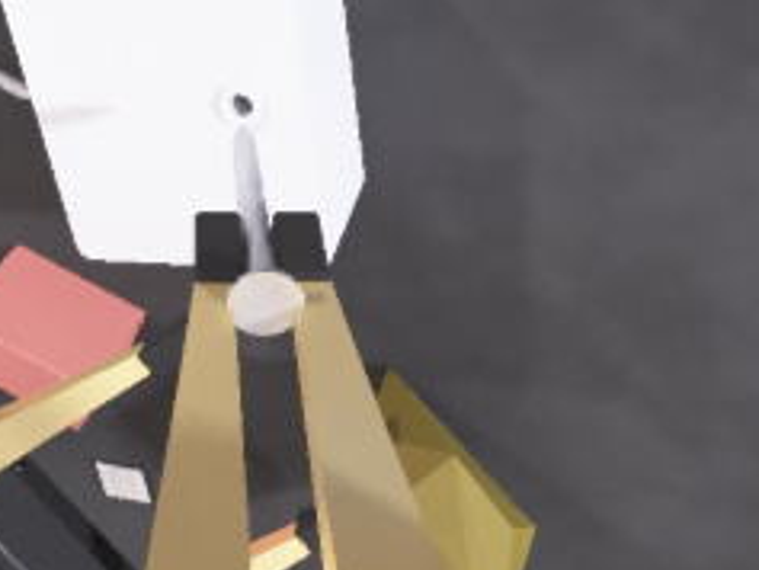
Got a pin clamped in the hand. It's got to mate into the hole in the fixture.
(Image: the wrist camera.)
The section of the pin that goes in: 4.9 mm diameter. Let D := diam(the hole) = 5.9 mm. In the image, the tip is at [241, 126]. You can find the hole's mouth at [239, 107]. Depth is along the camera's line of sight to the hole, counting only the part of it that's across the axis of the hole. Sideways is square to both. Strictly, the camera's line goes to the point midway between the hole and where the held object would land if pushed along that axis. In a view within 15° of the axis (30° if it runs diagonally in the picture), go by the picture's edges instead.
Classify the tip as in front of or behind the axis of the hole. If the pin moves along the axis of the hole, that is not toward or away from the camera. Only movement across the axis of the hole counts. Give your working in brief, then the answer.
Tip at [241, 126], hole at [239, 107]
Gap along the axis ≈ 17.3 mm
Pushed straight in, it lands at [266, 90]
Its miss has a component of 29.1 px toward the viewer
Scale that way ≈ 3.97 px/mm
Offset = 29.1 / 3.97 = 7.3 mm
So: In front
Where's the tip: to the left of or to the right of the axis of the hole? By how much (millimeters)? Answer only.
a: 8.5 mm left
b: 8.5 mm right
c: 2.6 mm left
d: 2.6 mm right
d
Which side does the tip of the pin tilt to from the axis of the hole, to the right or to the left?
Left
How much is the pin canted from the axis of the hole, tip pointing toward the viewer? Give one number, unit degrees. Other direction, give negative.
-15
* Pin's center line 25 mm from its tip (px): [249, 184]
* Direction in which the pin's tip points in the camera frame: [0.00, -0.47, 0.88]
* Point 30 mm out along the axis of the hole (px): [191, 174]
